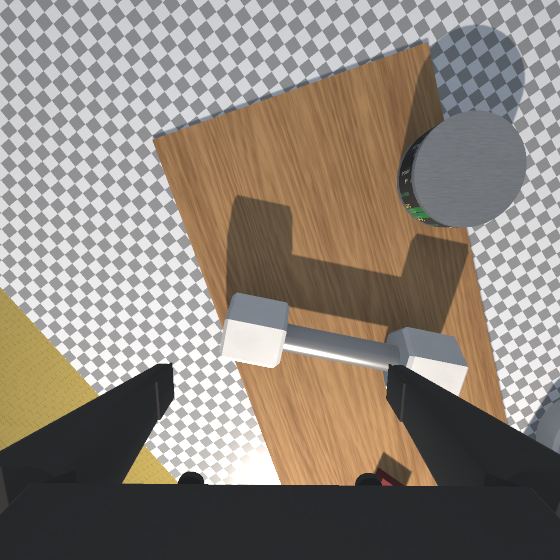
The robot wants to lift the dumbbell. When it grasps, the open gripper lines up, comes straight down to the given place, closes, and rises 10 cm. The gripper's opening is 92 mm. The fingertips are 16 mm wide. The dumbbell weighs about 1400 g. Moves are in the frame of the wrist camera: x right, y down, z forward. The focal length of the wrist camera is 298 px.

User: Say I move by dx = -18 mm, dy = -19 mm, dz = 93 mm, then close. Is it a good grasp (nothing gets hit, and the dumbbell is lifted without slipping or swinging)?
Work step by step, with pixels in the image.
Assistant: Open fingertips: [193, 311] and [317, 312]
Their height above the table: 60 mm
Way in: clear.
Between the pads: nothing. They close 8 mm short of it.
Answer: No
